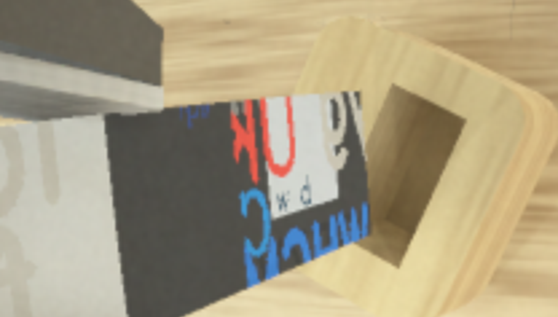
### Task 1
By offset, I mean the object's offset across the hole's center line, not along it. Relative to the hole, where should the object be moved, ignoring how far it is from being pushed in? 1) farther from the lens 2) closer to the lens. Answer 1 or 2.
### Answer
2
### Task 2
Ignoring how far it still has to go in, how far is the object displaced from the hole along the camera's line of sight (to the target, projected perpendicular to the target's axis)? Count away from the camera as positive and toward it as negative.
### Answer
+4.7 mm
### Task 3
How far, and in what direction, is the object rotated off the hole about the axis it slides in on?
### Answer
28.2 degrees counterclockwise
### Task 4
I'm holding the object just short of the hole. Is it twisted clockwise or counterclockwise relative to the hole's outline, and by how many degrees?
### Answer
Counterclockwise, 28.2 degrees.
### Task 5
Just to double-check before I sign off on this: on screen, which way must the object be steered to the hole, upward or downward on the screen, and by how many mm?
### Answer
Downward, 2.1 mm
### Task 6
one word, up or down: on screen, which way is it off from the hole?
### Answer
up
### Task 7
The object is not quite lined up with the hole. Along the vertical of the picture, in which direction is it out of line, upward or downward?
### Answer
Upward
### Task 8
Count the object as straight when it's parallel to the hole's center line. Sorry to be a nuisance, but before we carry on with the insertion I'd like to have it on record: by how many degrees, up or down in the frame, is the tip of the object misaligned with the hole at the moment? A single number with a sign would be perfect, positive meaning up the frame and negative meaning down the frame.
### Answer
+5.2°
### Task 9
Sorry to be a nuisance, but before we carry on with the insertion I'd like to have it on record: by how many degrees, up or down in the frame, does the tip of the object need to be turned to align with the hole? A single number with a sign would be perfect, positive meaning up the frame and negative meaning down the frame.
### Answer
-5.2°
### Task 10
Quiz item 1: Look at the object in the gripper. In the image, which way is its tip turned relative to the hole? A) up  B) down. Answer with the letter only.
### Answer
A
